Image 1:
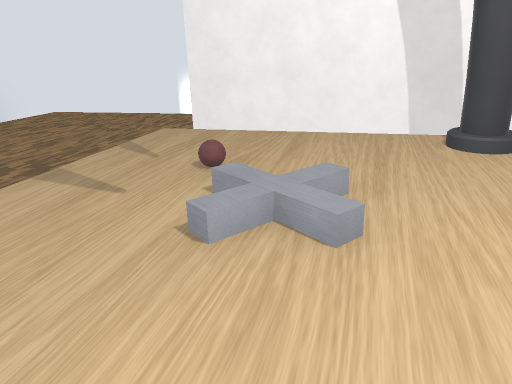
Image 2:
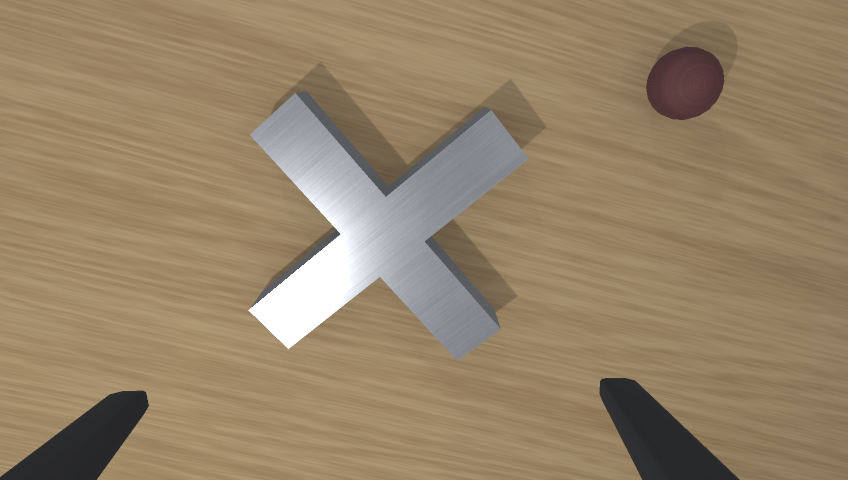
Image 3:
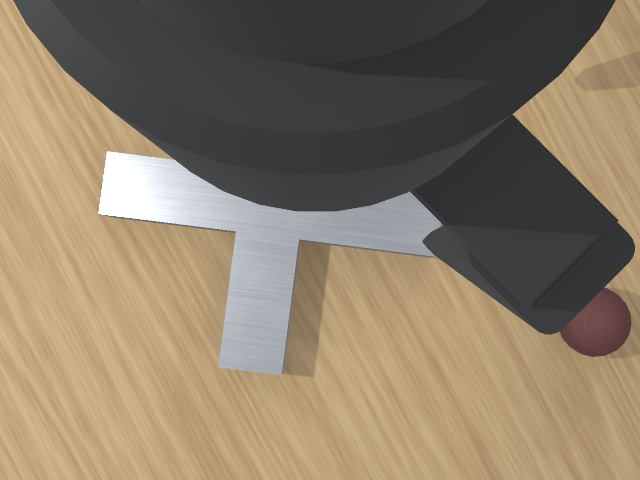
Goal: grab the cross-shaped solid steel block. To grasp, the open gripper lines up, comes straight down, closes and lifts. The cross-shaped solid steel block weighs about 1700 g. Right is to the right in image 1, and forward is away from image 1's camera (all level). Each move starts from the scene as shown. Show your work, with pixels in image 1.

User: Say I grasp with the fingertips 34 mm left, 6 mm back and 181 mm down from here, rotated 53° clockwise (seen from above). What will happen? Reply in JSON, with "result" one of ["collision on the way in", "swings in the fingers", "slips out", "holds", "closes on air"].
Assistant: Open fingertips: [167, 207] and [250, 185]
Their height above the table: 14 mm
Way in: a finger hits the cross-shaped solid steel block at [251, 174].
Answer: {"result": "collision on the way in"}

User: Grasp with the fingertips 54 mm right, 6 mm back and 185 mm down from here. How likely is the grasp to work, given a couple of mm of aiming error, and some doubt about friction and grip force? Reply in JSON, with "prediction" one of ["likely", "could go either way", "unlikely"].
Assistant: Open fingertips: [306, 182] and [320, 216]
Their height above the table: 10 mm
Way in: a finger hits the cross-shaped solid steel block at [319, 198].
Answer: {"prediction": "unlikely"}
